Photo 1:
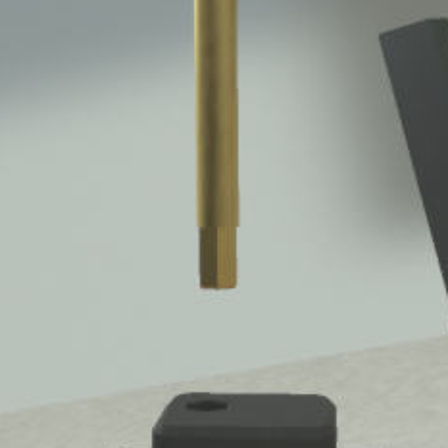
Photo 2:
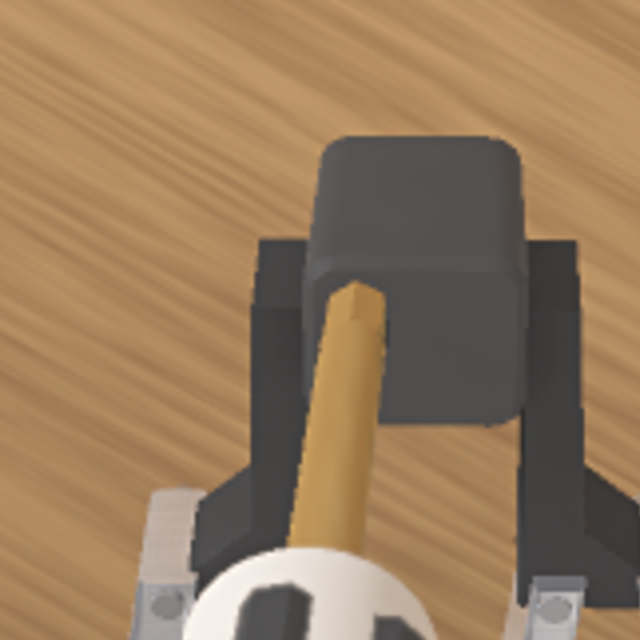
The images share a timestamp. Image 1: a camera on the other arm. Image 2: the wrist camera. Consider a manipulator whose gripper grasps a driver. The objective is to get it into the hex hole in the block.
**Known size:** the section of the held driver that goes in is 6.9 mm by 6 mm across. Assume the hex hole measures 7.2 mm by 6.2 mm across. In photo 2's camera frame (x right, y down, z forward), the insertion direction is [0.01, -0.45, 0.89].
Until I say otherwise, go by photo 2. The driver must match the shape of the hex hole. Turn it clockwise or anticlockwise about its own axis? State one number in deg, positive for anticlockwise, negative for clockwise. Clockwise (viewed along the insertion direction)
-3
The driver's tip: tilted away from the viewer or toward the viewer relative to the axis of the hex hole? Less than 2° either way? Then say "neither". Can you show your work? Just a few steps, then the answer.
Tip at [358, 307]
50 mm back along its center line: [325, 550]
If it were straight, that would be at [335, 556]
The difference has a component of 5.0 px toward the viewer
At about 9.29 px/mm, that's 5.0 / 9.29 = 0.5 mm
Its rear end leans asin(0.5 / 50) = 1° that way, so its tip points away from the viewer
Answer: neither
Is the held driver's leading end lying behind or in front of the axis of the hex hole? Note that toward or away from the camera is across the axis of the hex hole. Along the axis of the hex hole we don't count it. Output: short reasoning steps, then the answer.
Photo 2: tip at [358, 307], hex hole at [361, 334]
Photo 1: tip at [218, 287], hex hole at [207, 405]
Let g be the gap along the axis, d the offset away from photo 2's camera, and s the offset to the right in photo 2
s ≈ -0.6 mm
In photo 2 it looks -3.0 mm out along the axis: 0.46 g + 0.89 d = -3.0
In photo 1 it looks 19.0 mm out along the axis: 0.97 g - 0.24 d - 0.05 s = 19.0
Solving: g = 16.6 mm, d = -12.0 mm
Answer: in front
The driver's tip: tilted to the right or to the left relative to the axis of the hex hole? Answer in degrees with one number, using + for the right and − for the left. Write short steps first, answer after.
Tip at [358, 307]
50 mm back along its center line: [325, 550]
If it were straight, that would be at [335, 556]
The difference has a component of 10.4 px to the left
At about 10.96 px/mm, that's 10.4 / 10.96 = 0.9 mm
Its rear end leans asin(0.9 / 50) = 1° that way, so its tip points to the right
Answer: 1
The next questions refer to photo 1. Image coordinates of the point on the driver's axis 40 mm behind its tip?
[215, 41]
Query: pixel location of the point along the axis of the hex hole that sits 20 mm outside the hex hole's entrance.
[207, 276]
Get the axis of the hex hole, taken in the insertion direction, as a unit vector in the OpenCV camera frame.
[-0.01, 1.00, 0.08]
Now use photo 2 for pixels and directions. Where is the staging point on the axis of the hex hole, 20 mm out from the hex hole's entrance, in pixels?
[353, 417]
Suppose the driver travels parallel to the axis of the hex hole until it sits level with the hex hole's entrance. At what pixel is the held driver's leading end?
[364, 243]
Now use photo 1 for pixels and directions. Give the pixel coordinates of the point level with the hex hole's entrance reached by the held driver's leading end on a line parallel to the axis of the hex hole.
[218, 387]
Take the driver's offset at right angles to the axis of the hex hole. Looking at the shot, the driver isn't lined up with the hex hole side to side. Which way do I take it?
Left
